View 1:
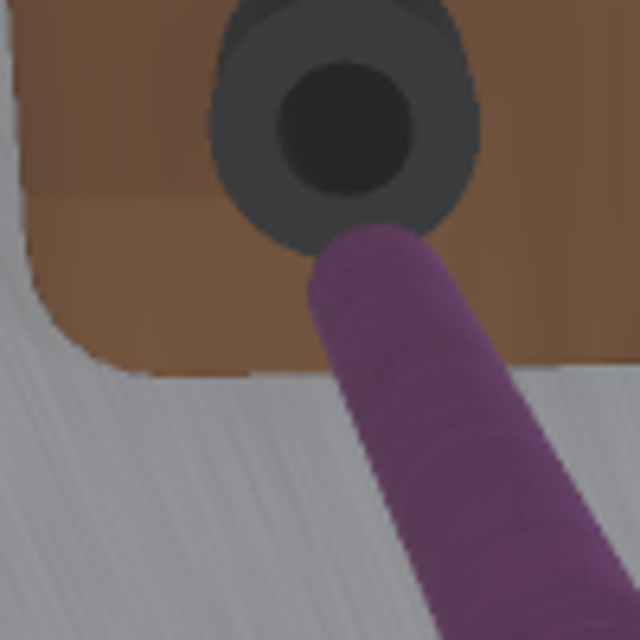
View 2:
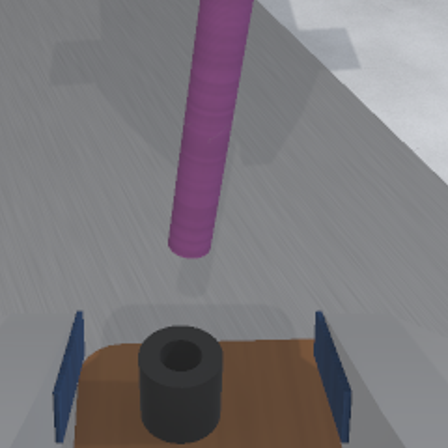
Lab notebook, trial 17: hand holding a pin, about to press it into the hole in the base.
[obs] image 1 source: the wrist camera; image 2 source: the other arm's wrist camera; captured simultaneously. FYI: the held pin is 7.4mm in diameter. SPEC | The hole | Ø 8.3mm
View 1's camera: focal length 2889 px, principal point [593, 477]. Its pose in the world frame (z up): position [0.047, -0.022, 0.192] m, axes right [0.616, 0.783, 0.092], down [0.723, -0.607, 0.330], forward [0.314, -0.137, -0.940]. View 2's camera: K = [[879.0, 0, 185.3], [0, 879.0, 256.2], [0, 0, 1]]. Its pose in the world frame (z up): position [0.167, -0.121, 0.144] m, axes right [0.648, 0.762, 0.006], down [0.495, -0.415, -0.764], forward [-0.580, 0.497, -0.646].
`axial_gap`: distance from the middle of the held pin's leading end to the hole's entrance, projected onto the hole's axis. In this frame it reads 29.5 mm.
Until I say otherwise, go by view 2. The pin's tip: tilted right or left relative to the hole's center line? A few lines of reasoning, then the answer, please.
Tip at [189, 244]
30 mm back along its center line: [213, 88]
If it were straight, that would be at [191, 88]
The difference has a component of 22.2 px right
At about 6.74 px/mm, that's 22.2 / 6.74 = 3.3 mm
Its rear end leans asin(3.3 / 30) = 6° that way, so its tip points left
So: left
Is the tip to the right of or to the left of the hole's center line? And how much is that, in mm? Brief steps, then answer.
Tip at [189, 244], hole at [180, 355]
Gap along the axis ≈ 29.5 mm
Pushed straight in, it lands at [188, 363]
Its miss has a component of 7.3 px right
Scale that way ≈ 5.19 px/mm
Offset = 7.3 / 5.19 = 1.4 mm
So: 1.4 mm right
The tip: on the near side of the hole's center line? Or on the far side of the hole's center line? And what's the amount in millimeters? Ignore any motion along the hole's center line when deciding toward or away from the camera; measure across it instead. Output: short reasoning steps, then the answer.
View 2: tip at [189, 244], hole at [180, 355]
View 1: tip at [378, 294], hole at [345, 129]
Let g be the gap along the axis, d the offset away from view 2's camera, and s the offset to the right in view 2
s ≈ 1.4 mm
In view 2 it looks 18.7 mm out along the axis: 0.69 g + 0.73 d = 18.7
In view 1 it looks 8.4 mm out along the axis: 0.22 g - 0.97 d + 0.06 s = 8.4
Solving: g = 29.2 mm, d = -2.0 mm
So: 2.0 mm to the near side
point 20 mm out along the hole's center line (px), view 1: [349, 210]
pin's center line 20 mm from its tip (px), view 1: [436, 411]
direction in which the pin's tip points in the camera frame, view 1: [-0.20, -0.32, 0.92]
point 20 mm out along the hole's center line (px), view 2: [181, 278]
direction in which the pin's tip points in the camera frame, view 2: [-0.12, 0.76, 0.64]
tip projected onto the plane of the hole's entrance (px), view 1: [367, 163]
